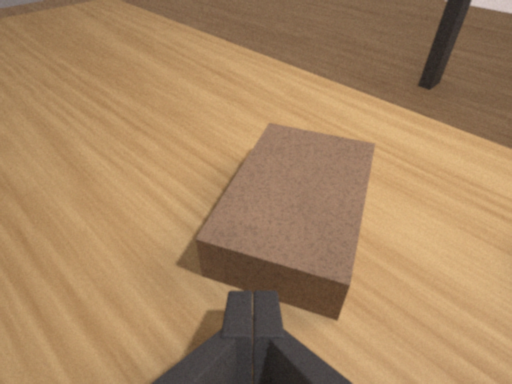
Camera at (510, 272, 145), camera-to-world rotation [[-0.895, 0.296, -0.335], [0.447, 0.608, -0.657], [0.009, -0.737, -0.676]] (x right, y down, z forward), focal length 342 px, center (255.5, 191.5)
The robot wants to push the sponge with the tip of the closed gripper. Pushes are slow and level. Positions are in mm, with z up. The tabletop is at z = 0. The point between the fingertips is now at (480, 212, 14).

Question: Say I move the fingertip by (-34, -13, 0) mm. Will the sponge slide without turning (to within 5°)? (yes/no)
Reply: no

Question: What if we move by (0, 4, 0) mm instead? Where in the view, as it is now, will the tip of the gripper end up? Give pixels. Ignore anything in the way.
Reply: (257, 328)

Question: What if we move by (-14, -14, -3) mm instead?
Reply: (268, 282)

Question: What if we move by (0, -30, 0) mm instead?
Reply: (223, 262)

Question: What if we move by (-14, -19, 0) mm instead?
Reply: (261, 269)

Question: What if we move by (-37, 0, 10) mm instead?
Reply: (331, 269)
